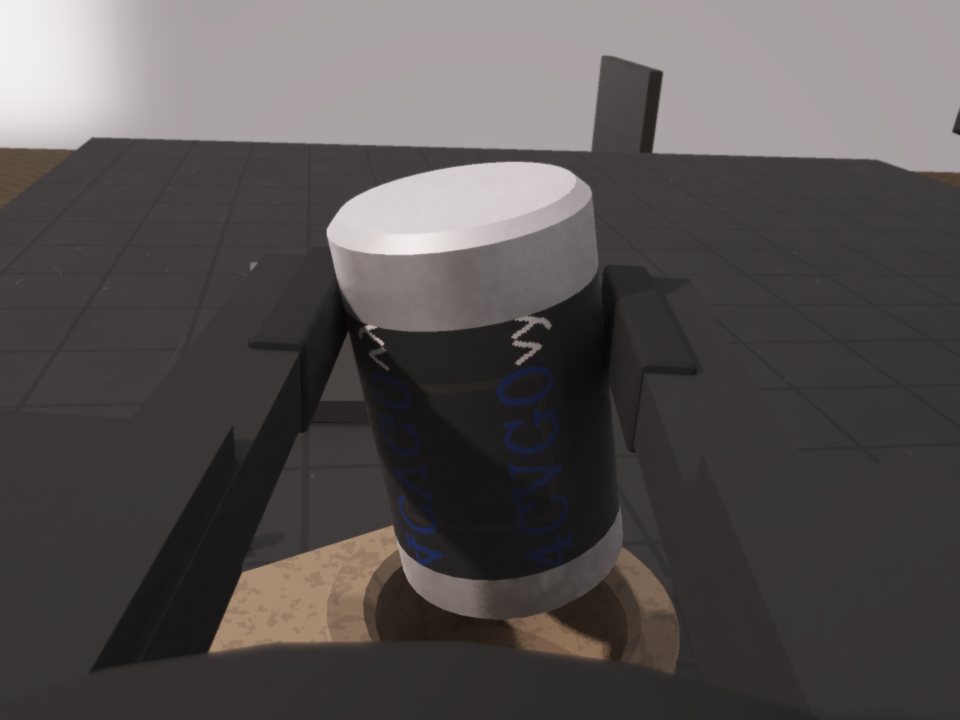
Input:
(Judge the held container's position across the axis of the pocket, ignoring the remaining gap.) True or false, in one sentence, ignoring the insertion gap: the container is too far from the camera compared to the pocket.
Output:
True, it is too far from the camera.
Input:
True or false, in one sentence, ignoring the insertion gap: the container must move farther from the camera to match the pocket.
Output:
False, it must not move farther from the camera.
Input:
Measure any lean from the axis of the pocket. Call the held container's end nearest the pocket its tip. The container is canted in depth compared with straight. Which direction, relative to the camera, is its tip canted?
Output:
Away from the camera
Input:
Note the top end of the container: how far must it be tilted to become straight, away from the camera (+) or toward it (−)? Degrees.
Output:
3°
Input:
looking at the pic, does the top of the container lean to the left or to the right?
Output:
left
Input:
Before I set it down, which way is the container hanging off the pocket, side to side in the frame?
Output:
Right
